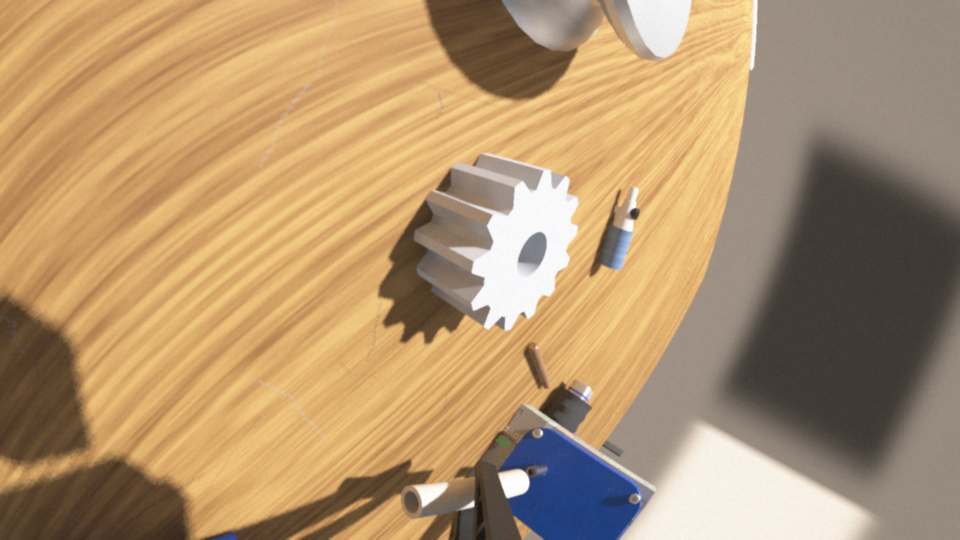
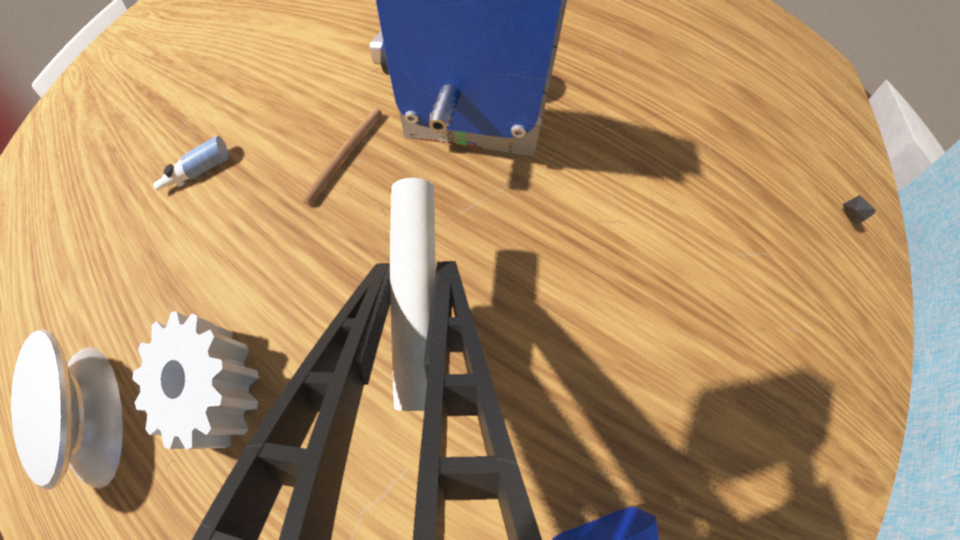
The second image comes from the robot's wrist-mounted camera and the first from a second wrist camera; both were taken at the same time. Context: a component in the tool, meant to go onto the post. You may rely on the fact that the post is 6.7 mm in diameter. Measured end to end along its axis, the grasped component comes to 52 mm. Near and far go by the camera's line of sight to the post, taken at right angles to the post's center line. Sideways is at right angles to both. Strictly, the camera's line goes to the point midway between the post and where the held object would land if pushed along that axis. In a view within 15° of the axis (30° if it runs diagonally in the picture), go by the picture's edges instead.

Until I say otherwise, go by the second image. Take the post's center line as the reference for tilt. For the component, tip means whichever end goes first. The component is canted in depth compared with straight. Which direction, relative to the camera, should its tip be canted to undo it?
Away from the camera
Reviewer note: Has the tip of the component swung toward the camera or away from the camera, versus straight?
The tip has swung 6° toward the camera.
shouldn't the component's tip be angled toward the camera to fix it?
no
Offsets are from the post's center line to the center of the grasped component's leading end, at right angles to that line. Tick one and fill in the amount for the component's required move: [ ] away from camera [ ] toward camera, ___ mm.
Away from camera, 3 mm
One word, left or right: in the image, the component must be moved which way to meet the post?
right
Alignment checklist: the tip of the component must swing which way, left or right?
right
